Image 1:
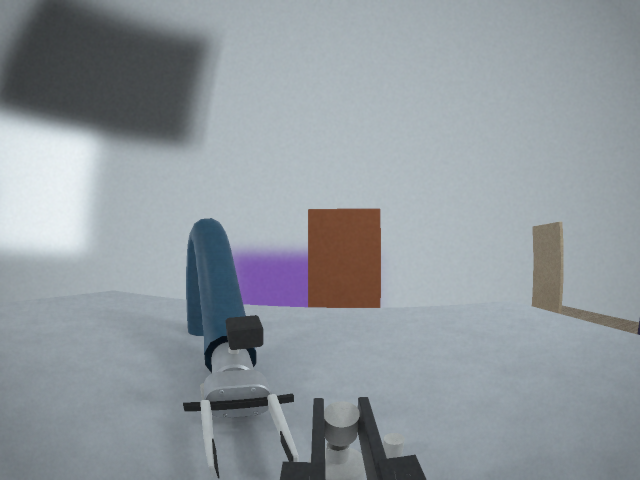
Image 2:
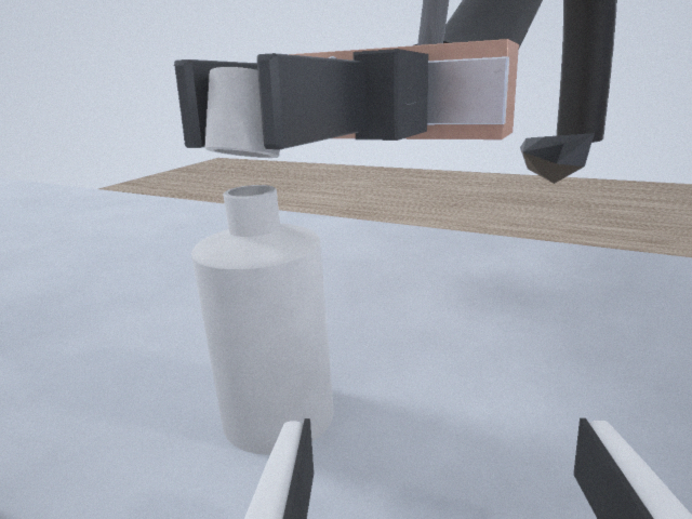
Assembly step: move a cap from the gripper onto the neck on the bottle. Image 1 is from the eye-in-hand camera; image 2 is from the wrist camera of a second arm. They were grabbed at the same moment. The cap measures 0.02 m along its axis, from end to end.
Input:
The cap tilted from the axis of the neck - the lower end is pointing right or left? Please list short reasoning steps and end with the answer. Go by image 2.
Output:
Lower end at [242, 153]
20 mm back along its center line: [247, 78]
If it were straight, that would be at [232, 76]
The difference has a component of 14.9 px right
At about 3.83 px/mm, that's 14.9 / 3.83 = 3.9 mm
Its top leans asin(3.9 / 20) = 11° that way, so its lower end points left
Answer: left
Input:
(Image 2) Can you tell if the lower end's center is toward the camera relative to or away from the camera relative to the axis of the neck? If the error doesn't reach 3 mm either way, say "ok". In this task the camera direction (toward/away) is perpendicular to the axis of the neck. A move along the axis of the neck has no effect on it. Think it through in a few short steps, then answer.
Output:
Image 2: lower end at [242, 153], neck at [249, 190]
Image 1: lower end at [340, 433], neck at [337, 445]
Let g be the gap along the axis, d the offset away from image 2's camera, and s the offset to the right in image 2
s ≈ -0.7 mm
In image 2 it looks 10.2 mm out along the axis: 0.98 g + 0.22 d = 10.2
In image 1 it looks 7.4 mm out along the axis: 0.77 g - 0.48 d - 0.41 s = 7.4
Solving: g = 10.1 mm, d = 1.4 mm
Answer: ok
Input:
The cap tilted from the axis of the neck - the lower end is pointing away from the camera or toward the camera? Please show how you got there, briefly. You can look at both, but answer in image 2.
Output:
If it were straight, the cap would be seen about 81° from end-on
It's seen about 95° from end-on
Its top leans 95 - 81 = 14° away from the camera, so its lower end points toward the camera
Answer: toward
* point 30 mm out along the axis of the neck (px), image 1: [339, 406]
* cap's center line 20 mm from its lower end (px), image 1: [341, 414]
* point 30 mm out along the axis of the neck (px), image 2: [235, 76]
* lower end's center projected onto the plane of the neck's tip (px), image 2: [247, 189]
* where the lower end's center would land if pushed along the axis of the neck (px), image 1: [340, 445]
